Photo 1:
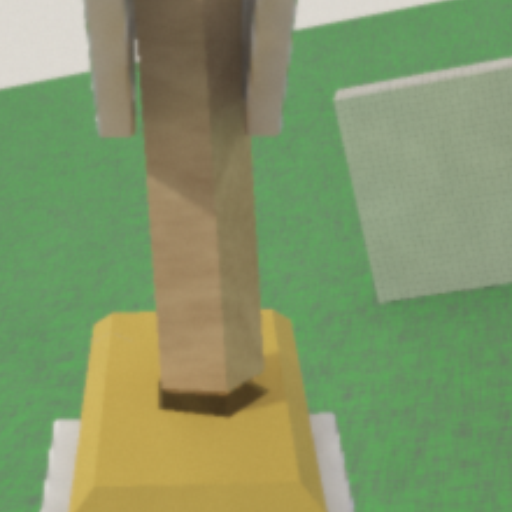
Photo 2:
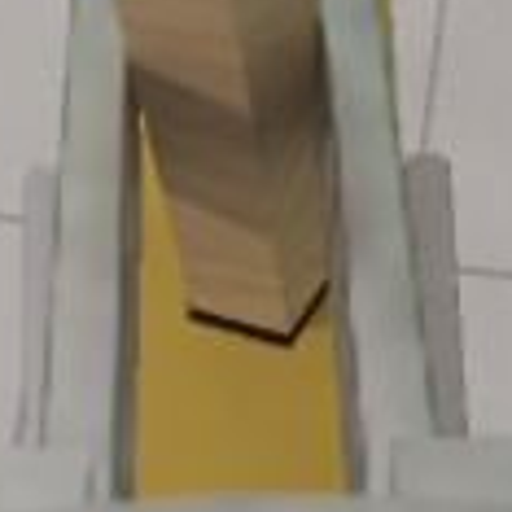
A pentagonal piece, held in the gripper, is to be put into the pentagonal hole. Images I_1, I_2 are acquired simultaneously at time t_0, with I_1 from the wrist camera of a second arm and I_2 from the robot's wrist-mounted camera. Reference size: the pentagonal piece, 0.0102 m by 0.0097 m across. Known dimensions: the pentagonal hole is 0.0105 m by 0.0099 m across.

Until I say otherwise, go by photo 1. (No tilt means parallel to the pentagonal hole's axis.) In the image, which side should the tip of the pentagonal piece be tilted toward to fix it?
Left
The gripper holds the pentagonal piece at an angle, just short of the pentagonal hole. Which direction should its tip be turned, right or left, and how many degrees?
Left, 2 degrees
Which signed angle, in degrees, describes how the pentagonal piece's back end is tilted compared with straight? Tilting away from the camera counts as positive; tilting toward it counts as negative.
+5°
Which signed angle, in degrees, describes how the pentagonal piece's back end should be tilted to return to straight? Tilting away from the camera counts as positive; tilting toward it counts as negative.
-5°
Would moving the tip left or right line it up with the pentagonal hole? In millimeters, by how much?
0.0 mm
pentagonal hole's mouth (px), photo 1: [208, 392]
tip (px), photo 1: [208, 380]
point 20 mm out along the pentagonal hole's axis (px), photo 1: [204, 190]
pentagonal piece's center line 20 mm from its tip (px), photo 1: [194, 173]
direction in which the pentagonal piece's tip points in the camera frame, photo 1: [0.07, 0.98, 0.18]
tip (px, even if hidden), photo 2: [259, 257]
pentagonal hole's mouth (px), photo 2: [259, 263]
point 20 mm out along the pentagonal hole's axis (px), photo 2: [253, 175]
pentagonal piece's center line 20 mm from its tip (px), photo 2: [237, 140]
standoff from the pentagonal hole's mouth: 1.2 mm
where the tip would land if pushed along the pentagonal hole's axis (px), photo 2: [259, 262]
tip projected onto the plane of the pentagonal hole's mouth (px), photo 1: [208, 392]
